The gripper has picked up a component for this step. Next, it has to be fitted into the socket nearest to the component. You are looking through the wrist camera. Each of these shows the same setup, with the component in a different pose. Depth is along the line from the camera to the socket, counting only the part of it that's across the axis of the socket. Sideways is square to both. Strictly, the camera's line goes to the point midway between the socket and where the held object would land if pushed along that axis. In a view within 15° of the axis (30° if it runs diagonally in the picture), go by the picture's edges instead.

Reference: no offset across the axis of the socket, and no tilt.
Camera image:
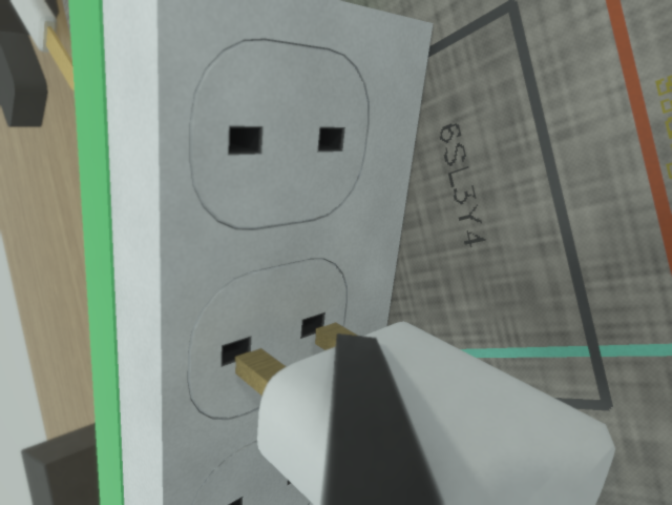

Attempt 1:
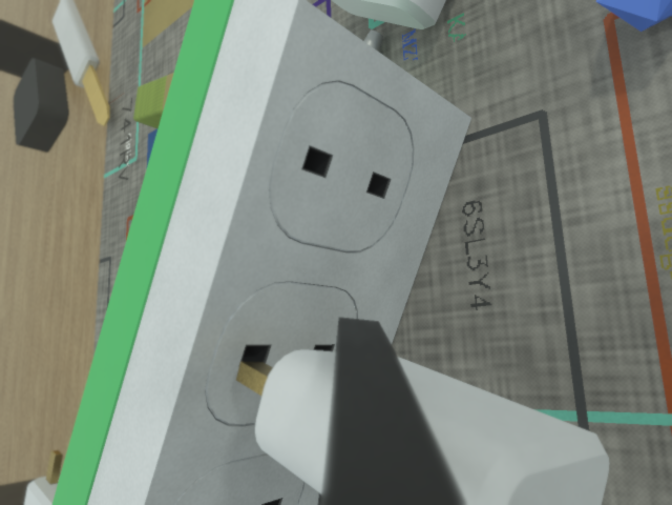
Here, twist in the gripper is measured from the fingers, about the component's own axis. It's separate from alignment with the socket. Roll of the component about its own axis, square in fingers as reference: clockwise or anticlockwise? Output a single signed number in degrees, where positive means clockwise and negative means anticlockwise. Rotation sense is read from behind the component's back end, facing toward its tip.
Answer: 20
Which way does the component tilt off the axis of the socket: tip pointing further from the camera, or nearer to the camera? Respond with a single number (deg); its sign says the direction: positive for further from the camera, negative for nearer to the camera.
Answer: 7
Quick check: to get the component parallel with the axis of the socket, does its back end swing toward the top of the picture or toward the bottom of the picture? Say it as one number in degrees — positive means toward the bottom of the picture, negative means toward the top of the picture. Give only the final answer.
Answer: 6
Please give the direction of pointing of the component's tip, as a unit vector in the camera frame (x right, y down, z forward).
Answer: [-0.68, -0.15, 0.72]

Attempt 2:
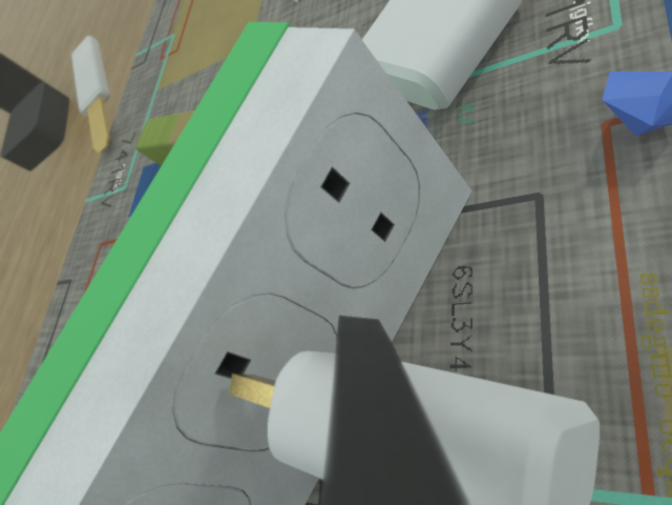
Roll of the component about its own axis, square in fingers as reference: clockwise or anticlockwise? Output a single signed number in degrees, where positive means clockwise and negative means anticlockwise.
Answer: 24
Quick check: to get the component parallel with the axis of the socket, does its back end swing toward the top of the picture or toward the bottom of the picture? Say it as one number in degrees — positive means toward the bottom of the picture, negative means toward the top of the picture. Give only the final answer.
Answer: 16
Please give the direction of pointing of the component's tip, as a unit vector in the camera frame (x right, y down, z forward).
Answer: [-0.80, -0.07, 0.59]

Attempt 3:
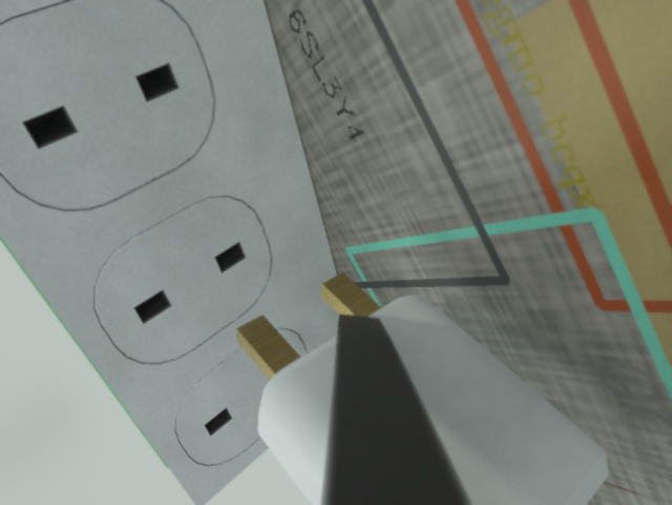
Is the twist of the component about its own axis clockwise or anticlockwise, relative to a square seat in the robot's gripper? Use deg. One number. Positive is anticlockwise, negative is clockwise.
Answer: 15
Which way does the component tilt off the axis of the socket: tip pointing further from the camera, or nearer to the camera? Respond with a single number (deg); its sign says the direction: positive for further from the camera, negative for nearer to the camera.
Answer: -15
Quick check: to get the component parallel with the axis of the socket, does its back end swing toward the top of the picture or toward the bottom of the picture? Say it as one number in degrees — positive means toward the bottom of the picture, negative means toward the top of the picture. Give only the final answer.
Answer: -10
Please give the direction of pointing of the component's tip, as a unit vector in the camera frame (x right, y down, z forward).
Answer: [-0.65, -0.58, 0.50]

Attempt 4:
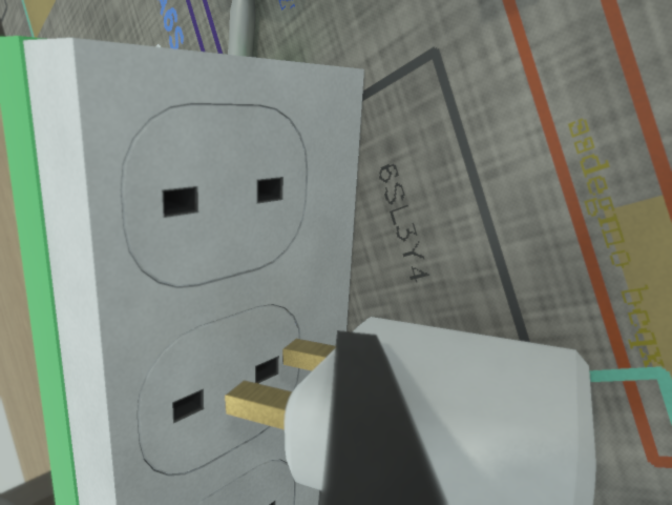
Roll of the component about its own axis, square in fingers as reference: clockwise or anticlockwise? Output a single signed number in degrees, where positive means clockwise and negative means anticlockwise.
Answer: 2
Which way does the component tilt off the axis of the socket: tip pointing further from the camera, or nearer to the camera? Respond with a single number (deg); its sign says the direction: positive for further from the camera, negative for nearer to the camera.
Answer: -10
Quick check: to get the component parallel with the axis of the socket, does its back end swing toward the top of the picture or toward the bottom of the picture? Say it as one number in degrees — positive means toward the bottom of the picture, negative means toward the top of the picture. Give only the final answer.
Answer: 16
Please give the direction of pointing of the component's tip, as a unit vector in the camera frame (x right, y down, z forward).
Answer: [-0.91, -0.10, 0.39]

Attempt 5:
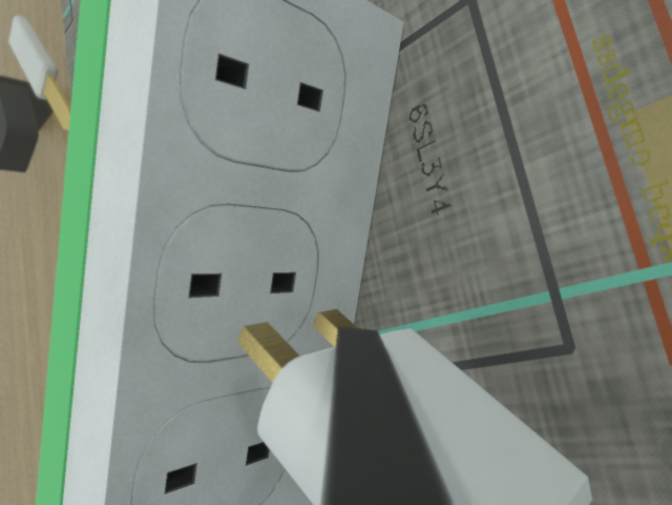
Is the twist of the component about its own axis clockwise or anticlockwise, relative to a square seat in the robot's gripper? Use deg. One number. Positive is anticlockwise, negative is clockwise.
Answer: -9
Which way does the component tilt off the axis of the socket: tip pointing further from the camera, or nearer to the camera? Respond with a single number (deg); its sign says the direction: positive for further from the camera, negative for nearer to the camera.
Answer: -12
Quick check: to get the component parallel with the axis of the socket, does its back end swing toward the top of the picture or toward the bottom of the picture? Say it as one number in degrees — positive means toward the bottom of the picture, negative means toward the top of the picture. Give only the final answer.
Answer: -18
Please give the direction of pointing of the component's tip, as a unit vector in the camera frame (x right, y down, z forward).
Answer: [-0.65, -0.53, 0.54]

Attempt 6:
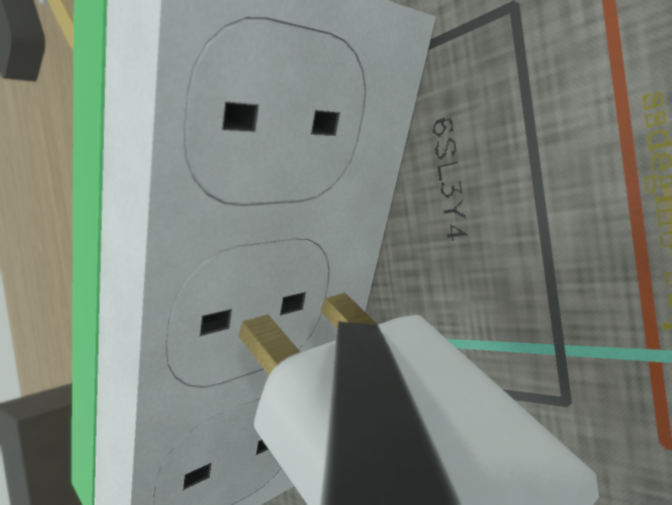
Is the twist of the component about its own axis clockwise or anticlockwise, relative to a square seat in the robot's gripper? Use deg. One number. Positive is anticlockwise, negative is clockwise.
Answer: 0
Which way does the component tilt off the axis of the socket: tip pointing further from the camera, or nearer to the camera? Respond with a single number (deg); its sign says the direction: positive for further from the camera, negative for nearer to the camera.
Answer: -7
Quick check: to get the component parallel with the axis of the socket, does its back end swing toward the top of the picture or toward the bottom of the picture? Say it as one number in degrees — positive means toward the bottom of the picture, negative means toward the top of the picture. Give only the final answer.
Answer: -9
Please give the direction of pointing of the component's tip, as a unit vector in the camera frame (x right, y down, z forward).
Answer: [-0.61, -0.57, 0.55]

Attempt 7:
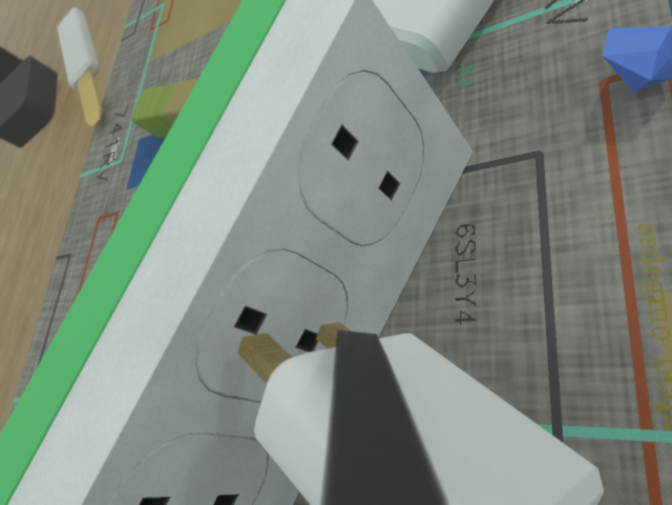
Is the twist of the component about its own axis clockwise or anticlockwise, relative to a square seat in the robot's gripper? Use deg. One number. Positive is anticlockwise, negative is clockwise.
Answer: -9
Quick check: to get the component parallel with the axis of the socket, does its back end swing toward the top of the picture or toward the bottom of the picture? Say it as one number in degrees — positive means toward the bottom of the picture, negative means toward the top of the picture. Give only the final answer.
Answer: -7
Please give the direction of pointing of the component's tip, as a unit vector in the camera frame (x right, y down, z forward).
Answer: [-0.64, -0.43, 0.64]
